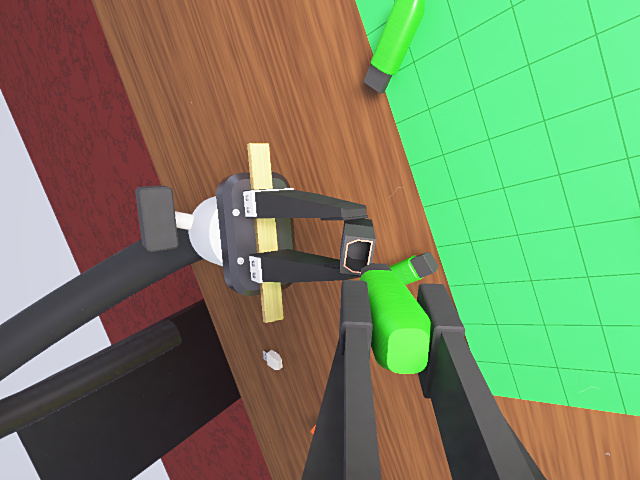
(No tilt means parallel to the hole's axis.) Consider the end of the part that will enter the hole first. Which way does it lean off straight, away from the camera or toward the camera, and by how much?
Away from the camera, 10°
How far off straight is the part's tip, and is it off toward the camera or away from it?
10°, away from the camera
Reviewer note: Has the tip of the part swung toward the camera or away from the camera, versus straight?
The tip has swung 10° away from the camera.
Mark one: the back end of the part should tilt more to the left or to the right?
left
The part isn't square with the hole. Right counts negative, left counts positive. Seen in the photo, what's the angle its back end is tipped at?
-6°
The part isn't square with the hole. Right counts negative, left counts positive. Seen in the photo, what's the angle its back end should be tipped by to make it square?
6°
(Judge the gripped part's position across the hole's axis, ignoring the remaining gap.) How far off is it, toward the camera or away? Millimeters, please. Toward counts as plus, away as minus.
+2 mm
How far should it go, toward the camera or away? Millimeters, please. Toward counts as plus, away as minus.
-2 mm
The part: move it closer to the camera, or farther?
Farther
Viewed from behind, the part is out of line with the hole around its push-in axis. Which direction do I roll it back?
Clockwise
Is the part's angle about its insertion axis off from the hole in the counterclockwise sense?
Yes.
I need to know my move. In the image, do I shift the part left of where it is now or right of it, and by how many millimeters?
Left of it, 5 mm
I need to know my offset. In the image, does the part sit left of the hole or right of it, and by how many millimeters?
Right of it, 5 mm
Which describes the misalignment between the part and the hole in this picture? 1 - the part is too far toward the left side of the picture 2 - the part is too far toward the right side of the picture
2
